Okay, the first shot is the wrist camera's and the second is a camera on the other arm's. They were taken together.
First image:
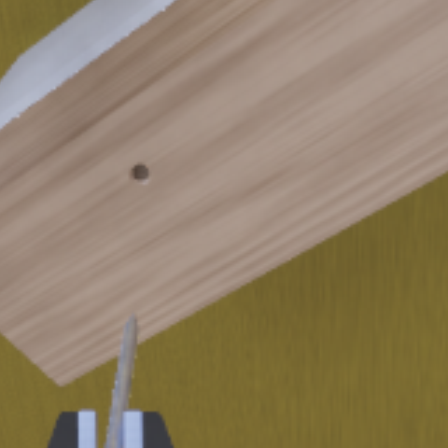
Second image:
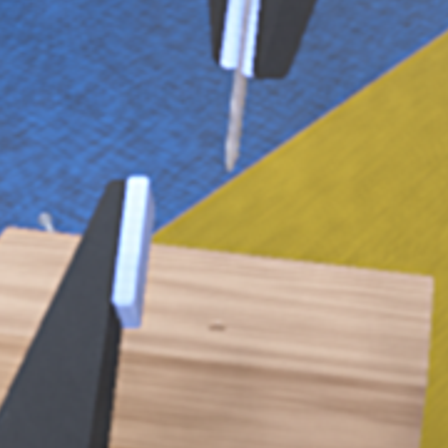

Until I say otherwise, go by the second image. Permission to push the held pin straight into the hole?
No. Swing the held pin's tail end 4.5° left, pivoting on its tip. Shift the held pin 1.4 mm left and 1.1 mm toward the camera. Then guide it straight in.

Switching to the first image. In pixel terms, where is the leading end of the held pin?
[133, 313]

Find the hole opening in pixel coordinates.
[141, 174]

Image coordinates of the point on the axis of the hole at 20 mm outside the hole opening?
[137, 245]

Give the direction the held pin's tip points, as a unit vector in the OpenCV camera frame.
[0.11, -0.72, 0.69]

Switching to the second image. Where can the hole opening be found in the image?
[217, 326]

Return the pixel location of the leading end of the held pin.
[229, 171]

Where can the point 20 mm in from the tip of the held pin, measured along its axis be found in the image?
[241, 74]

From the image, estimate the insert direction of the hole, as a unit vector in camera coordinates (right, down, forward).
[-0.07, 0.91, 0.41]

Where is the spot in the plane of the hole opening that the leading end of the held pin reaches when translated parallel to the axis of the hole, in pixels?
[224, 323]

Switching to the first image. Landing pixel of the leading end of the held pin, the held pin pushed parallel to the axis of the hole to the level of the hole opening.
[140, 183]
